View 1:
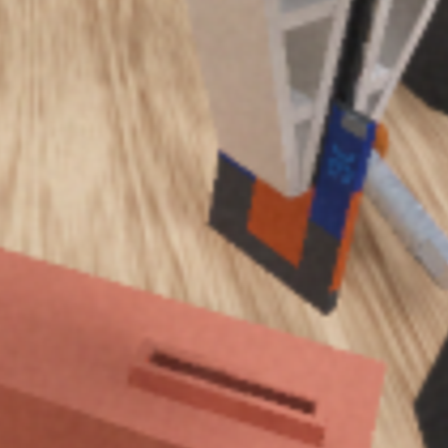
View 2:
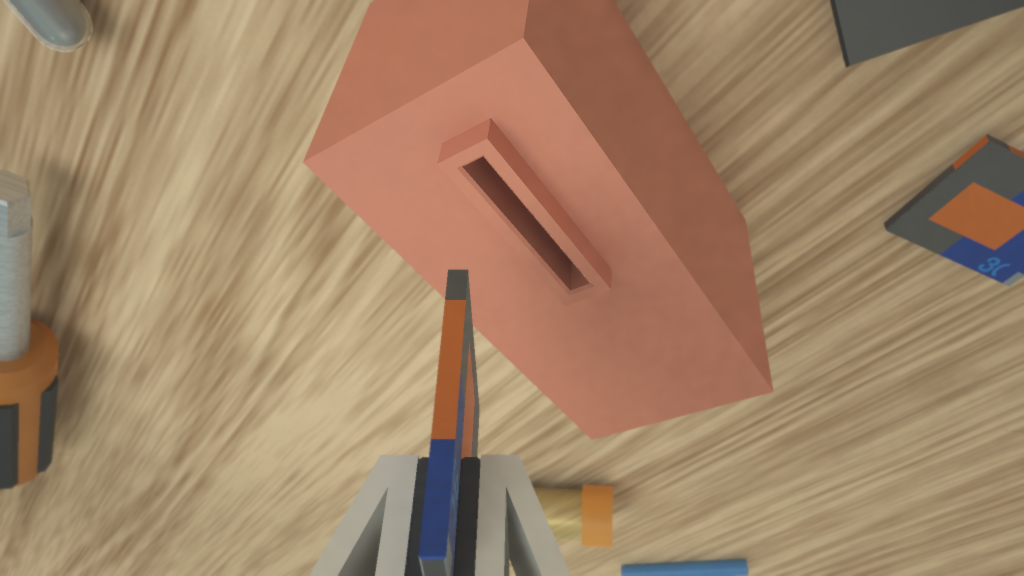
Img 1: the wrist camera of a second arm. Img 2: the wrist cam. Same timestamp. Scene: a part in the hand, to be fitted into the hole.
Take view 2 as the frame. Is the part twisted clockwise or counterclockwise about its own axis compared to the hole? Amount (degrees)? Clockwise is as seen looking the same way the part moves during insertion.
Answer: 33° clockwise
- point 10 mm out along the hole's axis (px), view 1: [240, 326]
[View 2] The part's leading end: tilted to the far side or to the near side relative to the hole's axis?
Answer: far side
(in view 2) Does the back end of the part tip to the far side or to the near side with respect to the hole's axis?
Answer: near side
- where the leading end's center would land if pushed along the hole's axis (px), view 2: [482, 239]
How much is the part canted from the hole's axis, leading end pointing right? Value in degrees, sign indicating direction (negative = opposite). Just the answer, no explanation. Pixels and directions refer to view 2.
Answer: -4
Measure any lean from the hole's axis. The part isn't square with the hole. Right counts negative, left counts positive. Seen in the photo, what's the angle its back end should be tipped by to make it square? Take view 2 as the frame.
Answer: 4°
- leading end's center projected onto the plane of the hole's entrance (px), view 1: [250, 359]
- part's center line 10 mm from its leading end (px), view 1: [277, 213]
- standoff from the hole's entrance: 17.2 mm
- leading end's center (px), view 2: [465, 344]
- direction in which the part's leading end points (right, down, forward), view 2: [0.01, -0.70, 0.71]
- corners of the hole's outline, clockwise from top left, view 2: [461, 169], [482, 158], [589, 285], [570, 292]
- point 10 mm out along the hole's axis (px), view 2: [523, 289]
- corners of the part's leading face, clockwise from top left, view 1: [207, 226], [217, 221], [334, 312], [324, 317]
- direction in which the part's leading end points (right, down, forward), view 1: [-0.02, 0.87, 0.49]
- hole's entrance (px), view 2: [530, 231]
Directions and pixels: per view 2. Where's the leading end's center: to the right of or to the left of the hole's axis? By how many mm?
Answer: 5.9 mm left
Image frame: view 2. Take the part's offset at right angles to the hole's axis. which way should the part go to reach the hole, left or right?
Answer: right
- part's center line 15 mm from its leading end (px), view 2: [457, 455]
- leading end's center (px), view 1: [267, 267]
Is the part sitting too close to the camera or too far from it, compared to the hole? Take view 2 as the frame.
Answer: Too far
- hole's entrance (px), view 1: [230, 380]
